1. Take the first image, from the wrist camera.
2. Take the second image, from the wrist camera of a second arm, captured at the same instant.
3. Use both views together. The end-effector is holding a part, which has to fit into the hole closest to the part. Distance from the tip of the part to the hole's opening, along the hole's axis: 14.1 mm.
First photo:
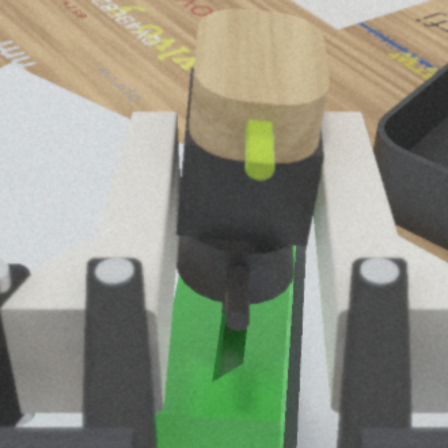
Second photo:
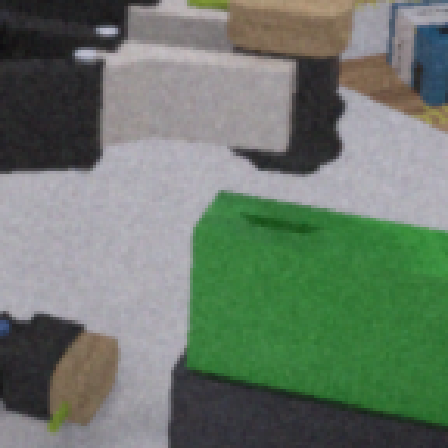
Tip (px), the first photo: [230, 280]
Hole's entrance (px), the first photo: [232, 337]
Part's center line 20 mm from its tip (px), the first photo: [243, 189]
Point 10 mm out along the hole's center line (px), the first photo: [231, 297]
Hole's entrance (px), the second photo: [279, 224]
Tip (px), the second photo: [282, 170]
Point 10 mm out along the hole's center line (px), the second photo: [282, 186]
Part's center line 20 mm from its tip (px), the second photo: [286, 95]
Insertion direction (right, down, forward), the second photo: [-0.05, 0.96, 0.28]
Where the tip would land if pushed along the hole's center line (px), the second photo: [278, 224]
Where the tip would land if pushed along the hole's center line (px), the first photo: [231, 338]
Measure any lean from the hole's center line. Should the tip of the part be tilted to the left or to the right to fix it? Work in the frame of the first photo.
The tip should be tilted to the right.
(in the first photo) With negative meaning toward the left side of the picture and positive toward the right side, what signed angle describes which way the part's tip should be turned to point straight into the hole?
+6.3°
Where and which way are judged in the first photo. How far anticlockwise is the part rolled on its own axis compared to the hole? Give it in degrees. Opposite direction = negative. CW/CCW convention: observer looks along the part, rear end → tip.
4.7
